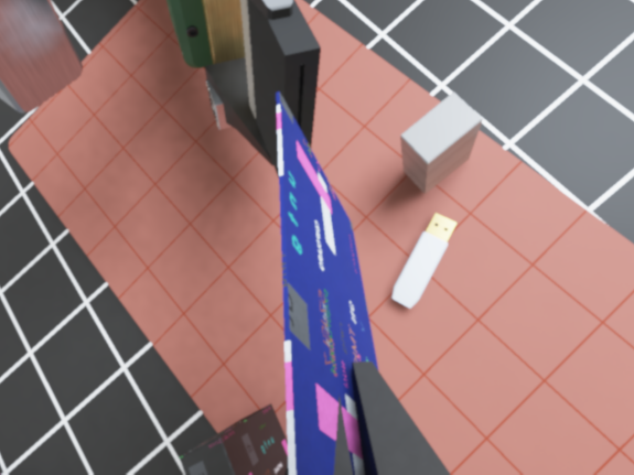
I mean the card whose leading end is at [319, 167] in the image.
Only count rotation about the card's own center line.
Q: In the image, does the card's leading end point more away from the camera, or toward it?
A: away

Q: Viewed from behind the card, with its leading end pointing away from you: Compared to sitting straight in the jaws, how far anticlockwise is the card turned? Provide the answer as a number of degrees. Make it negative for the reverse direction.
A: 23

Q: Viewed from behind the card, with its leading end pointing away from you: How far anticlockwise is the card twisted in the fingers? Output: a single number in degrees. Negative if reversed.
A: 23

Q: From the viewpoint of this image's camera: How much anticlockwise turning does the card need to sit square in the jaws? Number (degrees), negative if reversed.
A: -23
